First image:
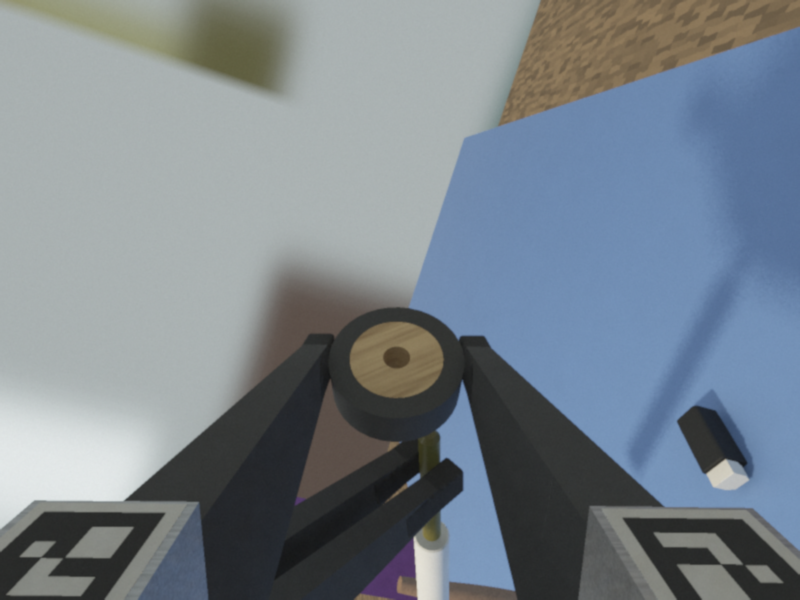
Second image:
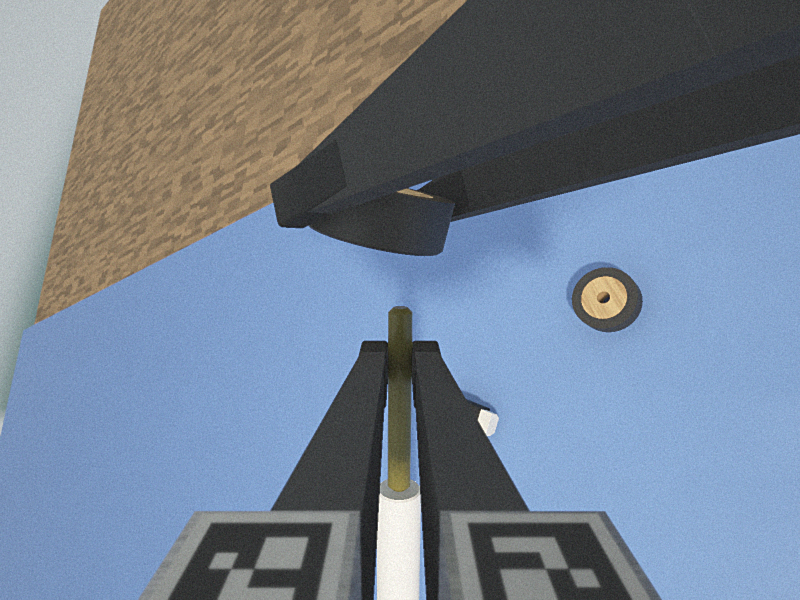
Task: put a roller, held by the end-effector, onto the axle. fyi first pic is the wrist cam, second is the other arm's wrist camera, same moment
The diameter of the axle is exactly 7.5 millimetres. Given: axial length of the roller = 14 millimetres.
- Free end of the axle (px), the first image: (429, 434)
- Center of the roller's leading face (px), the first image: (396, 384)
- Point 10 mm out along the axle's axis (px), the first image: (428, 413)
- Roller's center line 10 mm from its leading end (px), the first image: (396, 365)
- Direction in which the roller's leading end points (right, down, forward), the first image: [-0.01, 0.68, 0.73]
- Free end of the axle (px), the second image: (400, 307)
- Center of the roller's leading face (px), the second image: (374, 236)
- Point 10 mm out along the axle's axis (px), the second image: (400, 274)
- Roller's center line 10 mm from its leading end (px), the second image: (381, 201)
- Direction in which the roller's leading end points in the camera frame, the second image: [-0.22, 0.94, 0.27]
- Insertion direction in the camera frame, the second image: [-0.01, 0.98, 0.18]
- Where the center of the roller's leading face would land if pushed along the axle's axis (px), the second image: (374, 311)
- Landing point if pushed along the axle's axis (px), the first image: (399, 431)
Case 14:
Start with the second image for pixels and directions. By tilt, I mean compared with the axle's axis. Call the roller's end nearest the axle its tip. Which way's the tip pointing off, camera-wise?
Away from the camera.
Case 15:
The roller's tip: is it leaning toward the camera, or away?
away
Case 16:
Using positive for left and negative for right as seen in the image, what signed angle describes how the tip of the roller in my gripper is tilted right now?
12°
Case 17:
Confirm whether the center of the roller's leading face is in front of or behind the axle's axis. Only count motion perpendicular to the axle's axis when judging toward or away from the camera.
In front
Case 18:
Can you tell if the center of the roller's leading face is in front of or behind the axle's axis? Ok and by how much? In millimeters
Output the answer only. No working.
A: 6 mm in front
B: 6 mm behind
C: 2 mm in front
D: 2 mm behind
A
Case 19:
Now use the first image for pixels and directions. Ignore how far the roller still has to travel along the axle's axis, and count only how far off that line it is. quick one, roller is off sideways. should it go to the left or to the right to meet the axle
to the right
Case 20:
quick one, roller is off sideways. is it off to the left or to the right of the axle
to the left
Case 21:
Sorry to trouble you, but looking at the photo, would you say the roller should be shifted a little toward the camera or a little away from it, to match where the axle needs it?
toward
